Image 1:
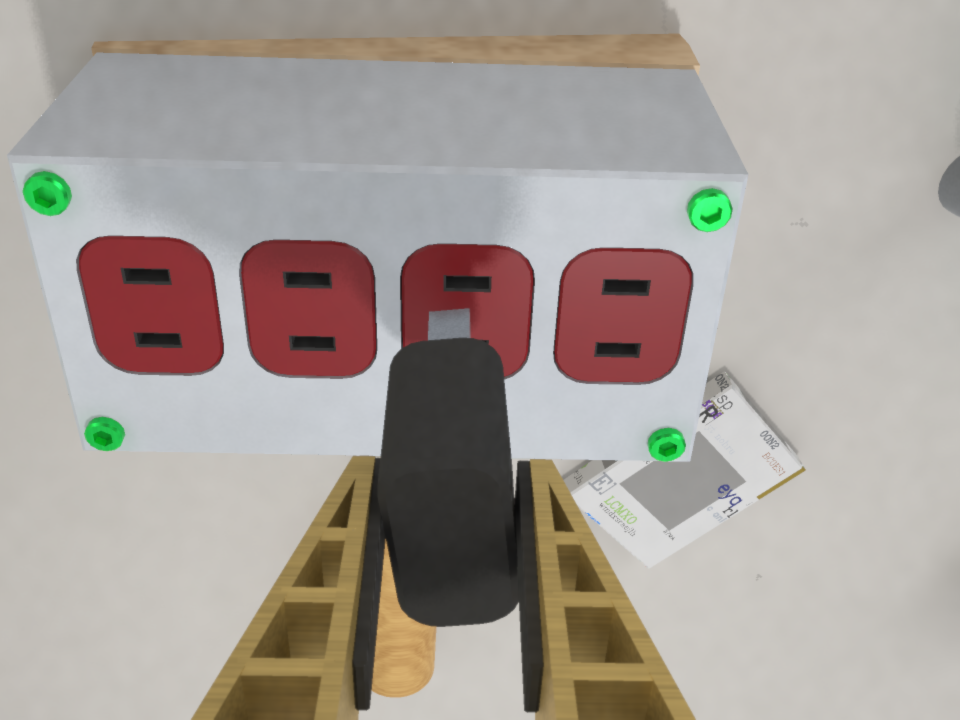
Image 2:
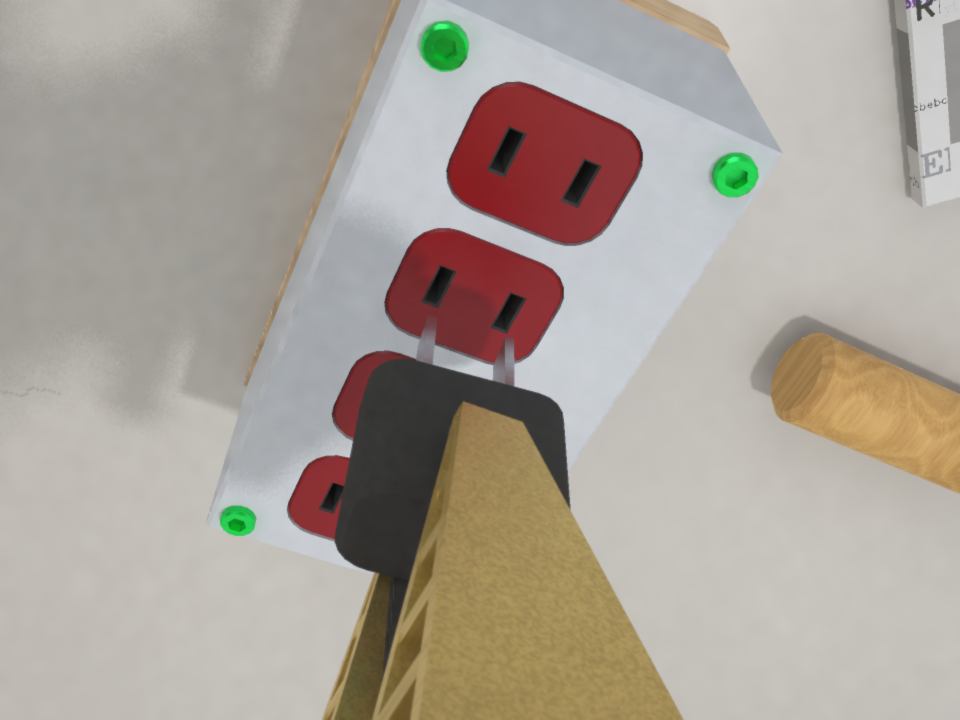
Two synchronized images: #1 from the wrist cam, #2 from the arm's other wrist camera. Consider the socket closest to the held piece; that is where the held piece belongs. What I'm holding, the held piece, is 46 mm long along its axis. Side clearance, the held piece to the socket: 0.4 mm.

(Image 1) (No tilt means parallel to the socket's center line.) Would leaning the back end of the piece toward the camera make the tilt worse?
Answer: Yes

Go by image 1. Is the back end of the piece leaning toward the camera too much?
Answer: Yes

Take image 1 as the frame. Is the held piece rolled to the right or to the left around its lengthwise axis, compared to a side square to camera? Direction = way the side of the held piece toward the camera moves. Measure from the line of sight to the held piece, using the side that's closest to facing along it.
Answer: left

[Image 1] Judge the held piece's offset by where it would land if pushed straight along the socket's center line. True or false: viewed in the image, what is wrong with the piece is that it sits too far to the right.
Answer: False

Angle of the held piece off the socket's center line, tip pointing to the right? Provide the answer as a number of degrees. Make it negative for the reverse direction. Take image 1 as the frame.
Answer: 0

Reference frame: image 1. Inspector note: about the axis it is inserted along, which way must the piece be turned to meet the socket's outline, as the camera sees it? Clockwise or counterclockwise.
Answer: clockwise

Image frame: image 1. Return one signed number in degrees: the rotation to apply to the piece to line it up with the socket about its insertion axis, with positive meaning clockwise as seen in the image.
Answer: 7

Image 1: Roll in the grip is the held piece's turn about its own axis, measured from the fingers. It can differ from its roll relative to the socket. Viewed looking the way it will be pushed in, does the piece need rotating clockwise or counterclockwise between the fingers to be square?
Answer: clockwise
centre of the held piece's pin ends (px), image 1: (453, 346)
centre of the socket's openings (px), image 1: (466, 316)
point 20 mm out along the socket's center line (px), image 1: (466, 387)
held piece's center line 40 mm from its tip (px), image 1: (451, 518)
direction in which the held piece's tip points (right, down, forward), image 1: [-0.02, -0.56, 0.83]
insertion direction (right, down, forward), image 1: [-0.01, -0.58, 0.81]
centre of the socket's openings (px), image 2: (473, 300)
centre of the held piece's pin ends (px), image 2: (465, 341)
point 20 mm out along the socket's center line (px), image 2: (473, 371)
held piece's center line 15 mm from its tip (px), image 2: (462, 398)
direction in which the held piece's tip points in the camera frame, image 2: [0.02, -0.57, 0.82]
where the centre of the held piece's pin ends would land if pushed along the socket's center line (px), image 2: (466, 308)
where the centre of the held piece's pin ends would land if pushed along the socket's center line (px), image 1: (454, 313)
